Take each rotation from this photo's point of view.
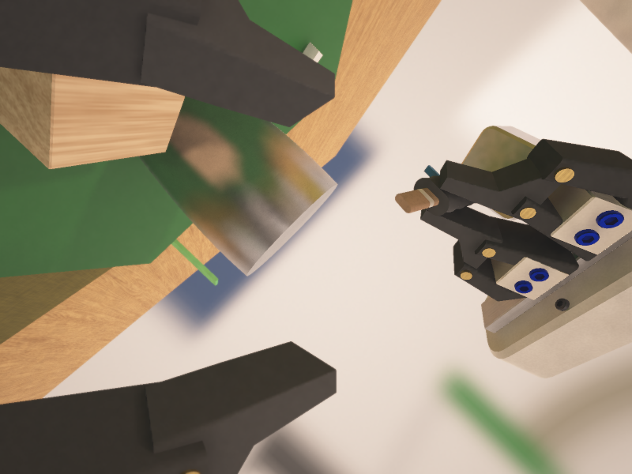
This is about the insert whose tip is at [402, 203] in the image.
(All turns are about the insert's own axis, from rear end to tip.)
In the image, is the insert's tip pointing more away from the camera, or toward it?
toward

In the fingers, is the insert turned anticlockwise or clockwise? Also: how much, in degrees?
9° clockwise

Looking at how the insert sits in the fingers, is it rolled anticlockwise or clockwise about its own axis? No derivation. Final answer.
clockwise
